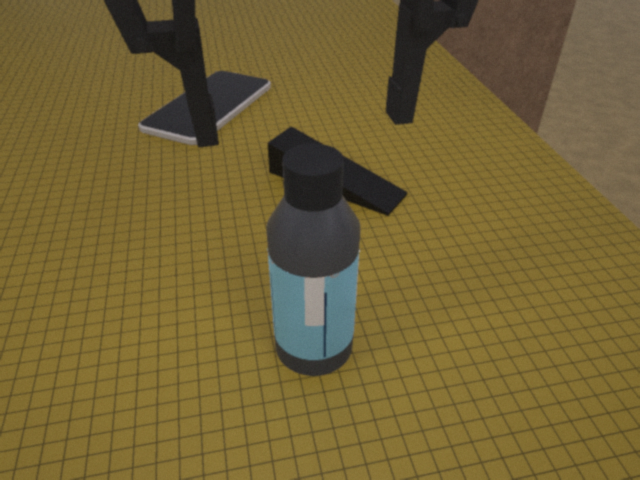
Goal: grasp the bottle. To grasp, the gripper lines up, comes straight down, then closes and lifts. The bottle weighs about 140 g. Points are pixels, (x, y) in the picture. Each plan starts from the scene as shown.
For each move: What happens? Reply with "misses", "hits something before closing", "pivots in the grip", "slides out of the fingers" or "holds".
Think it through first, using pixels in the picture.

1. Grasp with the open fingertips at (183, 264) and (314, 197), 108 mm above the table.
Way in: a finger hits the bottle at (307, 151).
Answer: hits something before closing

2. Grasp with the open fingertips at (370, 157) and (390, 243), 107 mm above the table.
Way in: clear.
Between the pads: nothing. They close 11 mm to the side of it.
Answer: misses
